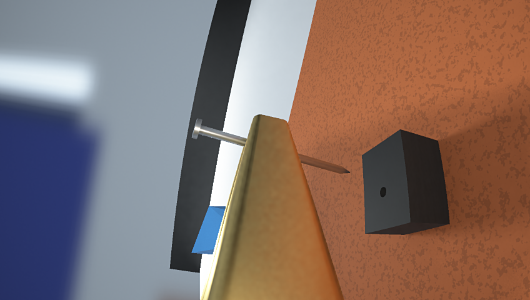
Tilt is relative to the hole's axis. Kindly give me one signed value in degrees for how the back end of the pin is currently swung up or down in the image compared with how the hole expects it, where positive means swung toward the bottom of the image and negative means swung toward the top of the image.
-5°
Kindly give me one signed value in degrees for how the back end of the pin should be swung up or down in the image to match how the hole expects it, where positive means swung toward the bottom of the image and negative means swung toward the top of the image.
+5°
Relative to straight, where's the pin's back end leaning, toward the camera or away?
It's leaning toward the camera.
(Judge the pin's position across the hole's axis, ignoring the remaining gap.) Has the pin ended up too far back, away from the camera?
No
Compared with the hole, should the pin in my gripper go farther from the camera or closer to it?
It should go farther from the camera.
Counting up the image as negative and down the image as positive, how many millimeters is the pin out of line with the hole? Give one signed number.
-4 mm
